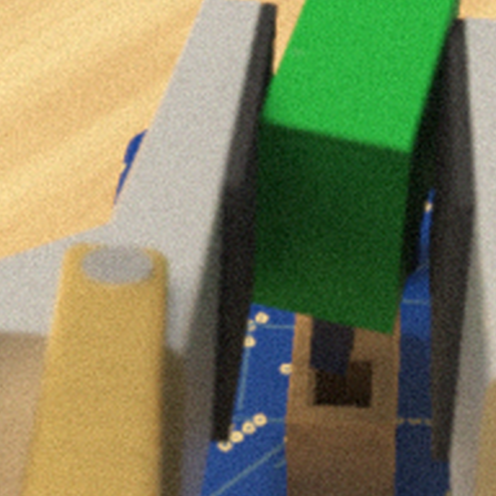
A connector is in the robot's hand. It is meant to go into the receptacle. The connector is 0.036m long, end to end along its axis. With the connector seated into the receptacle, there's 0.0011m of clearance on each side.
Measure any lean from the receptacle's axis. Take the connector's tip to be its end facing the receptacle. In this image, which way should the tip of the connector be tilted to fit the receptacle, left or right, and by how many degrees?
Right, 3 degrees

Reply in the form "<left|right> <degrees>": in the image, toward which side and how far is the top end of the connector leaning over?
right 3

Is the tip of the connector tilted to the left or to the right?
The tip is tilted to the left.

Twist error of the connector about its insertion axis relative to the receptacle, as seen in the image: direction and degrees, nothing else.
clockwise 10°

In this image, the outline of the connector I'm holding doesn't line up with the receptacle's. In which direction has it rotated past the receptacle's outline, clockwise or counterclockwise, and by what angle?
Clockwise, 10°.

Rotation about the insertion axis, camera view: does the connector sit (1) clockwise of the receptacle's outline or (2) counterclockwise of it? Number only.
1

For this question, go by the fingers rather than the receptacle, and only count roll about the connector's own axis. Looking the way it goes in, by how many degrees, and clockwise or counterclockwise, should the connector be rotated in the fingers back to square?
It should be rotated 10° counterclockwise back to square.

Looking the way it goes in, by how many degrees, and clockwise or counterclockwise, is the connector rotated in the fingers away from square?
It's rotated 10° clockwise away from square.

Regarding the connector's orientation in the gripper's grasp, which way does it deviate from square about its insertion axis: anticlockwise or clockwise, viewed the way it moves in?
Clockwise

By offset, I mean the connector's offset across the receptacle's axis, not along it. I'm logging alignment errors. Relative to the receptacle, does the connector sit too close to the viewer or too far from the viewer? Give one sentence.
It sits too close to the viewer.

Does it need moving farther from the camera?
Yes.

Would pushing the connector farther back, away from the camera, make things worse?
No
